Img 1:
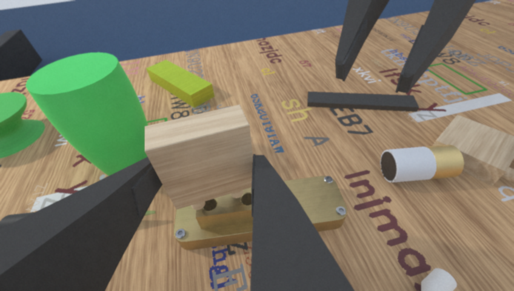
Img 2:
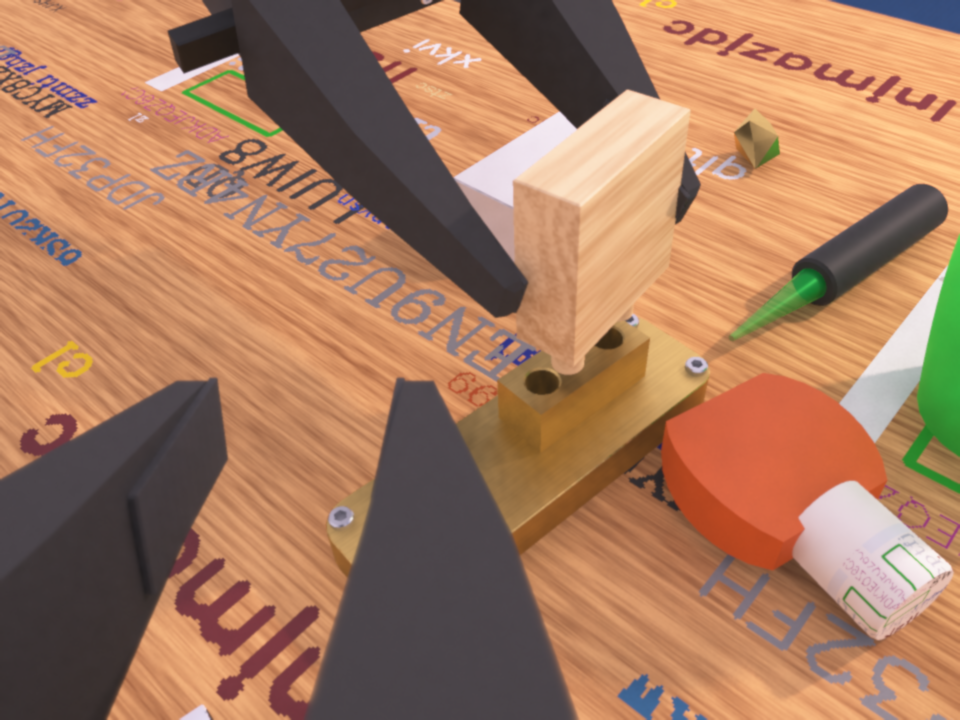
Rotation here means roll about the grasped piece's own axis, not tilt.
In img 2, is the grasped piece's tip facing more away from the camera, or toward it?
Away

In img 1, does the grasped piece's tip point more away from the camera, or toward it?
Away

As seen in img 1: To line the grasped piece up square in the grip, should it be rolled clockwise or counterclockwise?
Clockwise

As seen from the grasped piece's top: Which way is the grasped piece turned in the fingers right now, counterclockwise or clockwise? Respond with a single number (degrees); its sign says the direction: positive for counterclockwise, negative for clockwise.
18

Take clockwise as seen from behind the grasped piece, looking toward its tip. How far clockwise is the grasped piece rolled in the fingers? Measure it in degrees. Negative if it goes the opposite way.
-18
